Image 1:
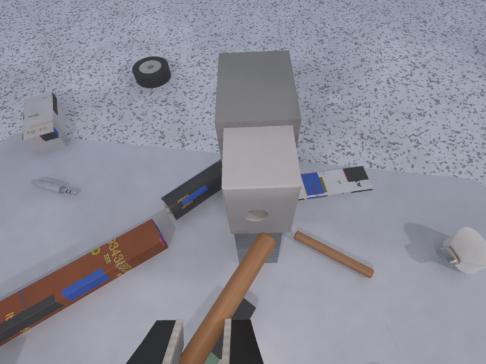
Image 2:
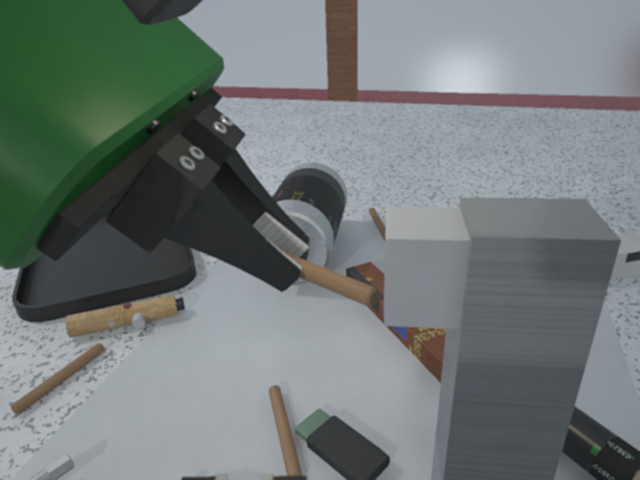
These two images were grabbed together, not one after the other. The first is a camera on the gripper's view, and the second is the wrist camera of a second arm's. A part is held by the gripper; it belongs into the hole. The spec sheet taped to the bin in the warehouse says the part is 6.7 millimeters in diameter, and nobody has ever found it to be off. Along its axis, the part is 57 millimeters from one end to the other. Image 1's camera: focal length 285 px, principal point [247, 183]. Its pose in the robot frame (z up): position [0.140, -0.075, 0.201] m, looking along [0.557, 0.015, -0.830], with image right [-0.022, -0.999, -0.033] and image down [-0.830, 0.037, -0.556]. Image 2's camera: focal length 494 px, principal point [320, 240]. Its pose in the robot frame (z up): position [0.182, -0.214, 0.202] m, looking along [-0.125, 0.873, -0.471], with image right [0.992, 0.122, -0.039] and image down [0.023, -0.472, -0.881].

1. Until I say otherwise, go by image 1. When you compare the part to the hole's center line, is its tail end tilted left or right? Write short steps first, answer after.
Tip at [268, 237]
30 mm back along its center line: [218, 317]
If it were straight, that would be at [275, 334]
The difference has a component of 56.2 px left
At about 3.4 px/mm, that's 56.2 / 3.4 = 16.5 mm
Its tail end leans asin(16.5 / 30) = 33° that way, so its tip points right
Answer: left

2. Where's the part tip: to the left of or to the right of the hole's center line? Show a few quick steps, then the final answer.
Tip at [268, 237], hole at [256, 215]
Gap along the axis ≈ 3.3 mm
Pushed straight in, it lands at [267, 228]
Its miss has a component of 10.6 px right
Scale that way ≈ 2.96 px/mm
Offset = 10.6 / 2.96 = 3.6 mm
Answer: right

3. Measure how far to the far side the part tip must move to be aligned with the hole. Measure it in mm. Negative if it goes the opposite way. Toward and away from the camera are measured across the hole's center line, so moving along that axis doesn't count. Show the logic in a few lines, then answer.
Image 1: tip at [268, 237], hole at [256, 215]
Image 2: tip at [374, 298], hole at [385, 265]
Let g be the gap along the axis, d the offset away from image 1's camera, and s the offset to the right in image 1
s ≈ 3.6 mm
In image 1 it looks 7.5 mm out along the axis: 0.89 g + 0.46 d - 0.01 s = 7.5
In image 2 it looks 10.7 mm across the axis (down is positive): 0.87 d + 0.49 s = 10.7
Solving: g = 3.2 mm, d = 10.3 mm
Answer: -10.3
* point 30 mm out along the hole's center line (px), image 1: [260, 316]
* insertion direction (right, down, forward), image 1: [-0.02, -0.83, 0.56]
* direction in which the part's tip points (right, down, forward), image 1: [0.53, -0.72, 0.44]
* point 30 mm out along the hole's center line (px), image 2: [293, 263]
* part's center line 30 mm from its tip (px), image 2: [306, 270]
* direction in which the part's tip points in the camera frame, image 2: [0.76, 0.27, -0.59]
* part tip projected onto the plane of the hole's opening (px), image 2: [384, 298]
